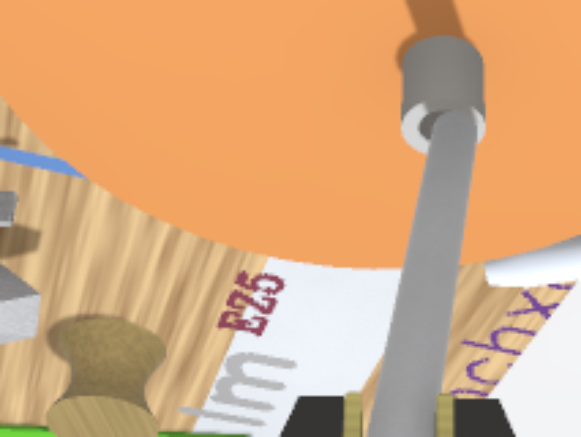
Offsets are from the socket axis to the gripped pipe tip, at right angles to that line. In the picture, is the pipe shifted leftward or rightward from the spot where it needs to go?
It's shifted rightward.
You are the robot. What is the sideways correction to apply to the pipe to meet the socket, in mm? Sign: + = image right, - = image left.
-2 mm
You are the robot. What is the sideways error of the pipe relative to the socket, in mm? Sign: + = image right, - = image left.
+2 mm
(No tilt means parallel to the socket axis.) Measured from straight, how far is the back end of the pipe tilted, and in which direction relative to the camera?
26°, toward the camera
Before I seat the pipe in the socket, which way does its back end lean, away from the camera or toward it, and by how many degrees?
Toward the camera, by 26 degrees.
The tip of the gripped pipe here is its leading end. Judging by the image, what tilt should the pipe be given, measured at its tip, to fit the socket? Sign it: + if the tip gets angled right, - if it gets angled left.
-4°
